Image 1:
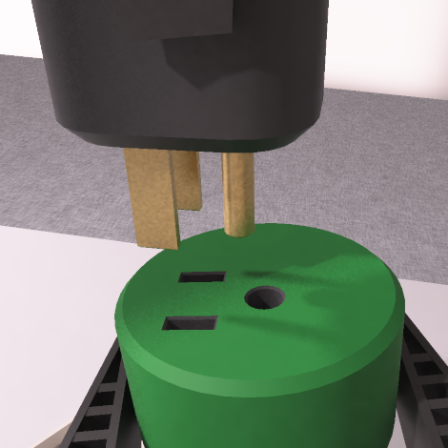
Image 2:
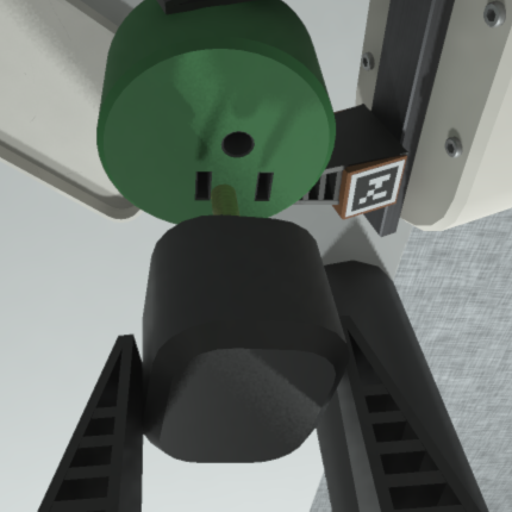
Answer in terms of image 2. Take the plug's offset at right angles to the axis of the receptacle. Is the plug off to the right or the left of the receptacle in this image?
The left
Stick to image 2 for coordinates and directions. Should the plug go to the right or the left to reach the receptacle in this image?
The right
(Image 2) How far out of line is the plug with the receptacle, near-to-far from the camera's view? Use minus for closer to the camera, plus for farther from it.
+2.9 mm
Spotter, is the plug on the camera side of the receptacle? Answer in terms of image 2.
No
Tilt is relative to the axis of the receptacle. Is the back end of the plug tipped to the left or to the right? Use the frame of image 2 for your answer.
right
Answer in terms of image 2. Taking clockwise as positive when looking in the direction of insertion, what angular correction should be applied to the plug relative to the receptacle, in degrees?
-7°
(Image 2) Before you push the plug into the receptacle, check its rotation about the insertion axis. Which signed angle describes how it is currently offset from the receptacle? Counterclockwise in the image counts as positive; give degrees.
-7°
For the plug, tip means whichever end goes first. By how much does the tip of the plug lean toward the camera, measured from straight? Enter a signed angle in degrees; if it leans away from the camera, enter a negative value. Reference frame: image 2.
-3°
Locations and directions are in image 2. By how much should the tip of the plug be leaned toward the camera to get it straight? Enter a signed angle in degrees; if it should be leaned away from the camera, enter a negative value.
3°
